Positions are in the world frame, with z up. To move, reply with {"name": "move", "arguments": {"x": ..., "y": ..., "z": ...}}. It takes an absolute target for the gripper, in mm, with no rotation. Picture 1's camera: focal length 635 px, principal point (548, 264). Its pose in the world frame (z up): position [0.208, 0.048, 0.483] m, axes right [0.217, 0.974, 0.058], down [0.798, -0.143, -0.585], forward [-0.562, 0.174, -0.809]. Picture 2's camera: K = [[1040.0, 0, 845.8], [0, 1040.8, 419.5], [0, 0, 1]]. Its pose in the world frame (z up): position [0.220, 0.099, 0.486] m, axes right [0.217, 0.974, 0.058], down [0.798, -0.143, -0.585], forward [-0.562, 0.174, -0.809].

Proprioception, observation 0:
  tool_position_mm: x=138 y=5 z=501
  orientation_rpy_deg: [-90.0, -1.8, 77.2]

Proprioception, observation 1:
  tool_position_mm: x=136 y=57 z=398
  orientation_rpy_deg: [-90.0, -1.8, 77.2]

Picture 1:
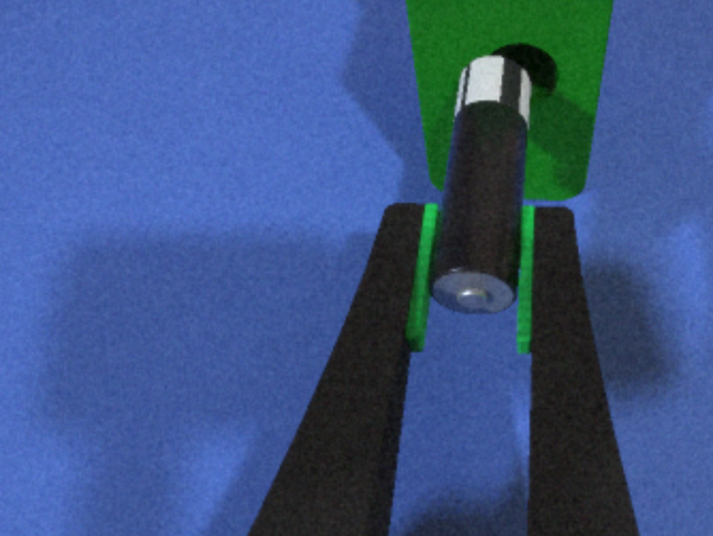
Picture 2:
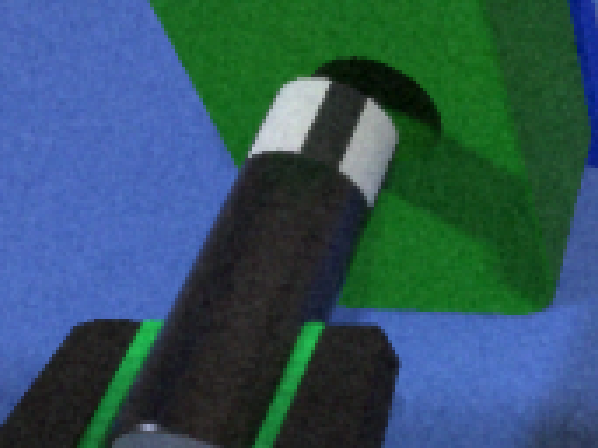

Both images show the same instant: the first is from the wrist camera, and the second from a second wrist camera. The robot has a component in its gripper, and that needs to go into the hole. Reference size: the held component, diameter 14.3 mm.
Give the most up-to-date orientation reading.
[-90.0, -1.8, 77.2]

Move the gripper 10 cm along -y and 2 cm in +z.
{"name": "move", "arguments": {"x": 136, "y": -43, "z": 418}}

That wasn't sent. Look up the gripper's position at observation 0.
x=138 y=5 z=501
